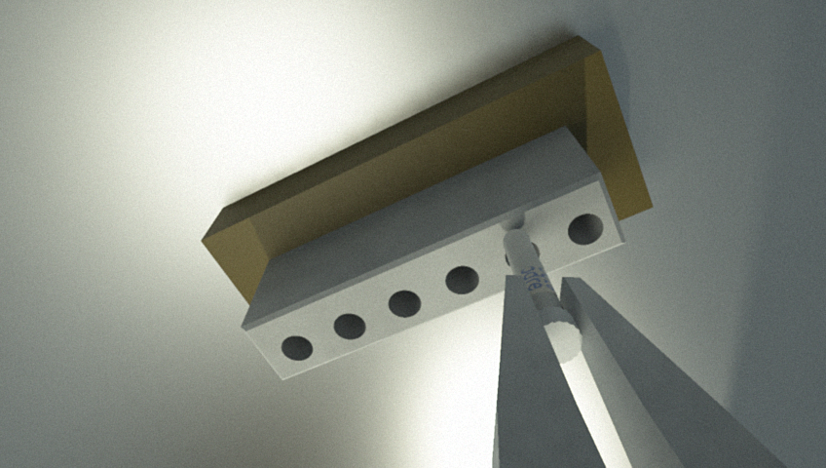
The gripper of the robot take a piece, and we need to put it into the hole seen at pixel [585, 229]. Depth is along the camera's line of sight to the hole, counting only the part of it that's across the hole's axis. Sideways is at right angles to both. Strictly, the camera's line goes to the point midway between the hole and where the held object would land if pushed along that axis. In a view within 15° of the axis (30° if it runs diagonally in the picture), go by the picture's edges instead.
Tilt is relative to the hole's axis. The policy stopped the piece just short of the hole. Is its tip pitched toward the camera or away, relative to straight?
Its tip is pitched away from the camera.
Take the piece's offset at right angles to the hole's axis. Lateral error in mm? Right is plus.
-21.8 mm
